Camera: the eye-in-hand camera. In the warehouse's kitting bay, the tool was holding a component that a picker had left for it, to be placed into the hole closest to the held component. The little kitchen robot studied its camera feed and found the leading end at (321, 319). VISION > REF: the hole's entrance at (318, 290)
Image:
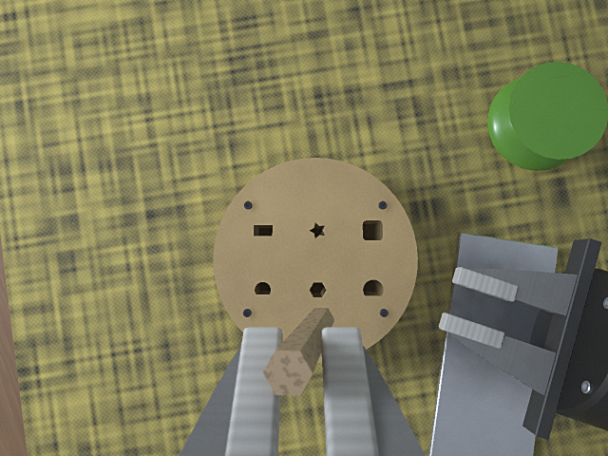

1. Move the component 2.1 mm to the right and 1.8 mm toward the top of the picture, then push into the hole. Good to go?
No. Swing the component's rear end 7 degrees to the right, pivoting on its leading end. Then make that move, and slide it straight in.

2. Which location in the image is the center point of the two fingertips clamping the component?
(302, 338)

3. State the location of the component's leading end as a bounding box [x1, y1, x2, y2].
[308, 307, 333, 331]

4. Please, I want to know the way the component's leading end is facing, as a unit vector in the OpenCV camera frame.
[0.13, 0.07, 0.99]

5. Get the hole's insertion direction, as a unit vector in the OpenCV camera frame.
[0.00, 0.07, 1.00]

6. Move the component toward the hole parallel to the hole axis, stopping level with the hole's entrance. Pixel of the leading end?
(313, 293)

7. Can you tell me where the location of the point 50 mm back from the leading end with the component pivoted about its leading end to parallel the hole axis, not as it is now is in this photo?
(333, 360)
